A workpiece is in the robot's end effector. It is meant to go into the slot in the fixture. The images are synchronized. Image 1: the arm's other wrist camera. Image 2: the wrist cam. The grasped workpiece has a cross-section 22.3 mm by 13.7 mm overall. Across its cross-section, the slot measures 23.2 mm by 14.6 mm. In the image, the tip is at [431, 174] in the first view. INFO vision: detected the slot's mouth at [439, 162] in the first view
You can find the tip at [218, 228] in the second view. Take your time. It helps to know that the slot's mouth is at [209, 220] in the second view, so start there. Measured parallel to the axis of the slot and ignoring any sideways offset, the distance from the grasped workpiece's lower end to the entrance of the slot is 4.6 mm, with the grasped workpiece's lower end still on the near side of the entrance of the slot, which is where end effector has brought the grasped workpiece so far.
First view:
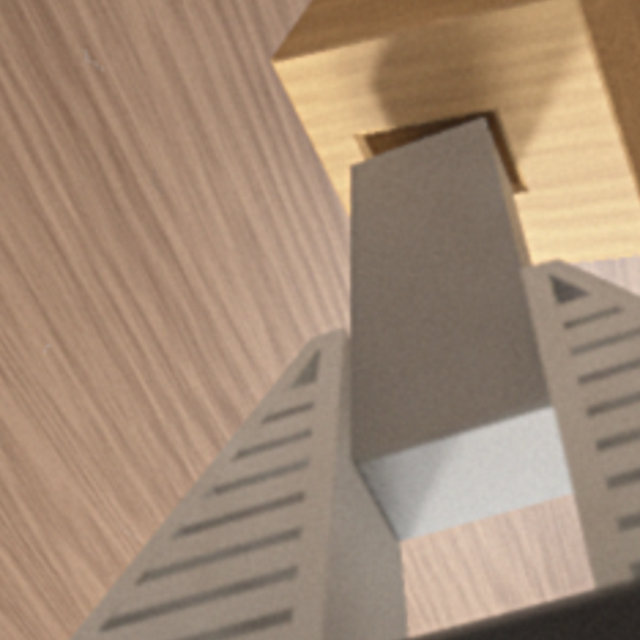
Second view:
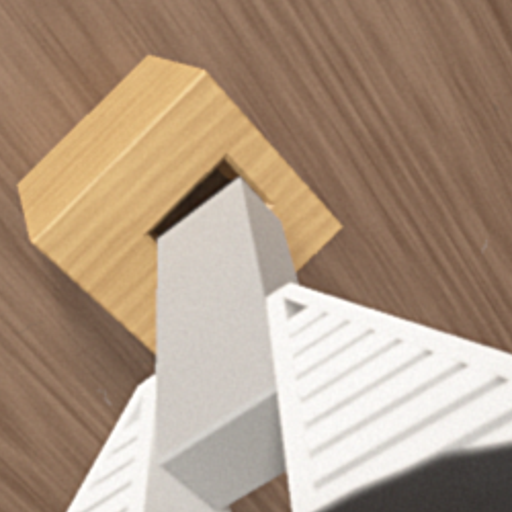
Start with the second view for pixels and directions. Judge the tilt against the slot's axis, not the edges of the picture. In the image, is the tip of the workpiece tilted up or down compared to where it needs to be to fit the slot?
up
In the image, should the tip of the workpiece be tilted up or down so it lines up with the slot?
down
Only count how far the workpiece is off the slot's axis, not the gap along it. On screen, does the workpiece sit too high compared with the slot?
No
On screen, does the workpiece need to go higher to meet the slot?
Yes
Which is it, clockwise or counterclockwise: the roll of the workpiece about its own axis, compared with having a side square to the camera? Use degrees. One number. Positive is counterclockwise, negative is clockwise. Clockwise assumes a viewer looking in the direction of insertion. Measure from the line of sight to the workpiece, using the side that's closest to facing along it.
33.0
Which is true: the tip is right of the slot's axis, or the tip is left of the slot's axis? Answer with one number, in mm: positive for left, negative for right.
-0.7
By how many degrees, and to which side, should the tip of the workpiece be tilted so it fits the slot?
13.1° to the left
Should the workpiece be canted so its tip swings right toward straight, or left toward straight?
Left
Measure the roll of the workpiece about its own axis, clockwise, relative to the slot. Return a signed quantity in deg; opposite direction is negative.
0.0
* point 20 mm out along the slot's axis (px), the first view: [409, 242]
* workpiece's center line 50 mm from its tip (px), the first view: [461, 394]
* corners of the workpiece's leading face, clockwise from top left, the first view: [355, 165], [481, 120], [506, 184], [383, 226]
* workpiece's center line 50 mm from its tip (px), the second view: [239, 391]
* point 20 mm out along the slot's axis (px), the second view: [239, 247]
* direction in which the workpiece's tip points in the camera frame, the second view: [0.00, -0.47, 0.88]
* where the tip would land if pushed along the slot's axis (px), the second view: [212, 223]
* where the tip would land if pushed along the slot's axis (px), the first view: [437, 157]
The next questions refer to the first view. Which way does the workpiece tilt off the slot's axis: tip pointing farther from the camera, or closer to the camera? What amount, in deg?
farther, 12.5°
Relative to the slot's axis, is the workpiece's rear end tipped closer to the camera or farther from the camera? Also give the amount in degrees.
closer, 12.5°
